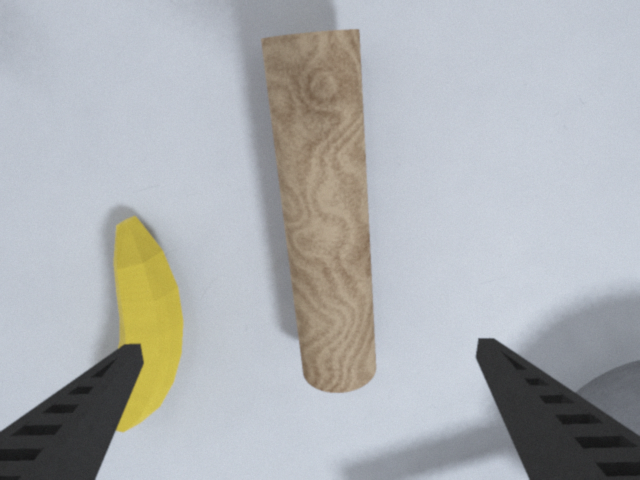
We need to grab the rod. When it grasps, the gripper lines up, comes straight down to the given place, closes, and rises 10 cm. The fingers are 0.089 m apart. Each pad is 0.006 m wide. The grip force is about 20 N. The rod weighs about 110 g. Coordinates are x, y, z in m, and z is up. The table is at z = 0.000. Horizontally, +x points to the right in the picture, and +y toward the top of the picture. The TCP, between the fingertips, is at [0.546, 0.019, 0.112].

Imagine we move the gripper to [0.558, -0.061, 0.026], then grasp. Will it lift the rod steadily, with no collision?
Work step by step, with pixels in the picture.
Open fingertips: [247, 382] and [423, 379]
Their height above the table: 0.026 m
Way in: clear.
The fingers overlap it by 0.012 m from their tips.
They meet a corner or a slope.
That's too steep for friction to hold.
Answer: No.

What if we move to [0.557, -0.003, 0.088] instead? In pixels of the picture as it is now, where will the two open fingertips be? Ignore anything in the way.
[210, 364] and [476, 359]

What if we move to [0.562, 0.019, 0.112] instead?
[204, 352] and [536, 346]

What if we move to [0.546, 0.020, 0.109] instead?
[145, 345] and [473, 340]

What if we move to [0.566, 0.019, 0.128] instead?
[207, 395] and [587, 388]
